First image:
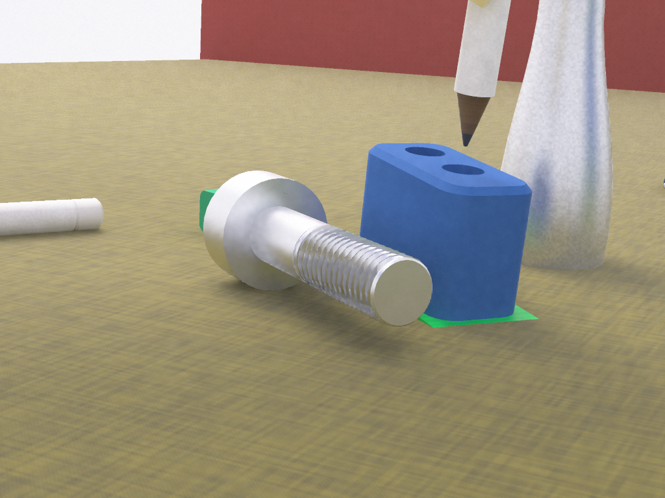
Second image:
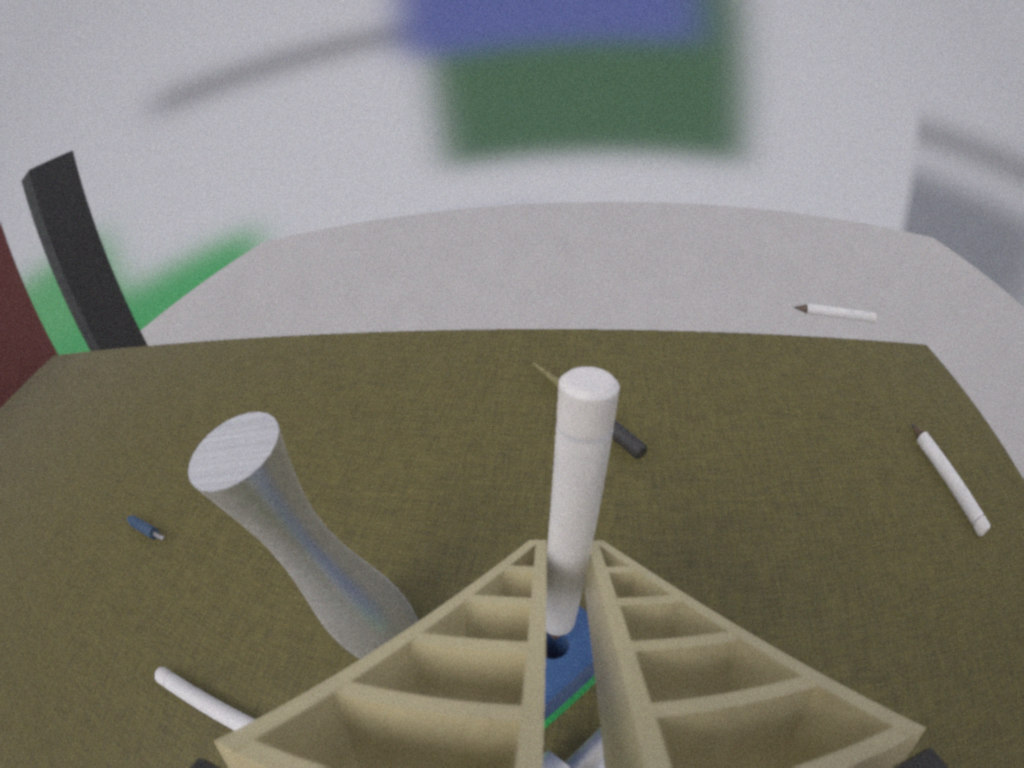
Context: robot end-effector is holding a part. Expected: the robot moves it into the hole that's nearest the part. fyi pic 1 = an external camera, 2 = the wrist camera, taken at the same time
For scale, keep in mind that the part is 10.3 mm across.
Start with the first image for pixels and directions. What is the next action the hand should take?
It's lined up and straight, so push it straight in.
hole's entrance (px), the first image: (463, 169)
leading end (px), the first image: (465, 146)
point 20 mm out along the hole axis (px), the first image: (473, 91)
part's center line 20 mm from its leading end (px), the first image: (478, 68)
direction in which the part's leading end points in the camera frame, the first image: [-0.12, 0.94, 0.32]
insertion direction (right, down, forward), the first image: [-0.10, 0.95, 0.29]
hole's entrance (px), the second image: (553, 644)
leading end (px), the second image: (554, 638)
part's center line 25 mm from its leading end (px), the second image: (560, 603)
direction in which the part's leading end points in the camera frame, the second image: [0.01, 0.85, 0.52]
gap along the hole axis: 6.1 mm
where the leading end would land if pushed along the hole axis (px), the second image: (553, 645)
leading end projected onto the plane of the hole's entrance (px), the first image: (462, 169)
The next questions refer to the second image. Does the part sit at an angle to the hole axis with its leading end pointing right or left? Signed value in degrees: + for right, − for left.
-1
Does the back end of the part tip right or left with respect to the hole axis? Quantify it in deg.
1° right
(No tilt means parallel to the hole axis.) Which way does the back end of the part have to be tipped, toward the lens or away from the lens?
Toward the lens
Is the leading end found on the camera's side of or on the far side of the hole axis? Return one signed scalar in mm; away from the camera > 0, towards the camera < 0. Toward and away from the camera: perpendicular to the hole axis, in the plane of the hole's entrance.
-0.1
